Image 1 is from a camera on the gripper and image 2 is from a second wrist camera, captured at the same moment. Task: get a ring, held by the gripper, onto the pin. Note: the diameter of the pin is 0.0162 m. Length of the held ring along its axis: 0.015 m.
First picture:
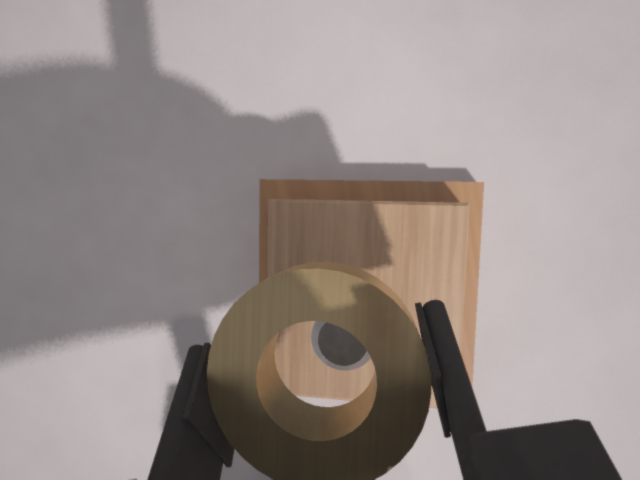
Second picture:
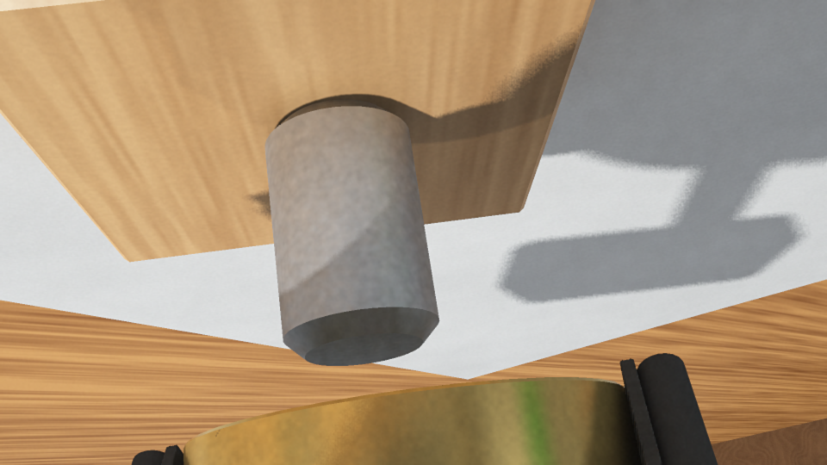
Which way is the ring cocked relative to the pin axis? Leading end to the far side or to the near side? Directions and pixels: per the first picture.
far side

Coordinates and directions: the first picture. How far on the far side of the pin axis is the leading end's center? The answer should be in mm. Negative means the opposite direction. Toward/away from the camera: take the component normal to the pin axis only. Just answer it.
2.0

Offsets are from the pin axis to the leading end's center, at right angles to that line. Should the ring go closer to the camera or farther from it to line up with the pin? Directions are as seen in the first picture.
Closer

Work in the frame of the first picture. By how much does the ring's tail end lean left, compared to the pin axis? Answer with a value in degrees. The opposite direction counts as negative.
-0.1

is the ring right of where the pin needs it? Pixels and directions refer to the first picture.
no

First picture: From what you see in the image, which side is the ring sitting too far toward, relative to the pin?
The left
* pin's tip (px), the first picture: [342, 341]
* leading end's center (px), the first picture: [324, 356]
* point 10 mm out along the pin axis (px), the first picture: [338, 356]
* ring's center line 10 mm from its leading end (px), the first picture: [318, 372]
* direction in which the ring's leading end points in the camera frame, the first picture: [0.13, -0.05, 0.99]
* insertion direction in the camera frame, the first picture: [0.14, -0.09, 0.99]
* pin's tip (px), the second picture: [364, 350]
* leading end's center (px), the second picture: [407, 421]
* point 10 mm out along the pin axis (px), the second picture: [376, 449]
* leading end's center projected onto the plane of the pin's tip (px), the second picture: [396, 343]
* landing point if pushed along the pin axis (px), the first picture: [329, 344]

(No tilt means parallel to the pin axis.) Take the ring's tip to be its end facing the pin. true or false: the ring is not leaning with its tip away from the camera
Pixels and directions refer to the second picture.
true
